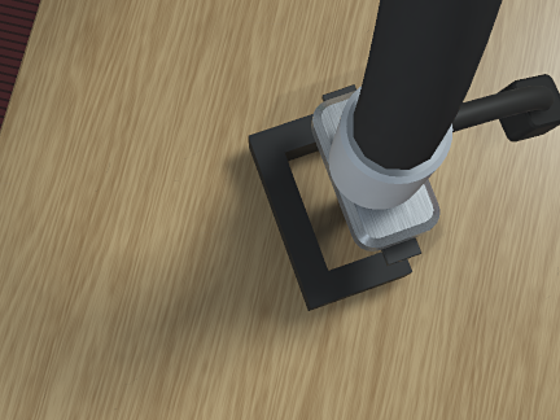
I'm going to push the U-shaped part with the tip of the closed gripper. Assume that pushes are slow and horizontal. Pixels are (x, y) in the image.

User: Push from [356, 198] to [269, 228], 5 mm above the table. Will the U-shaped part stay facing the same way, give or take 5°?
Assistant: Yes
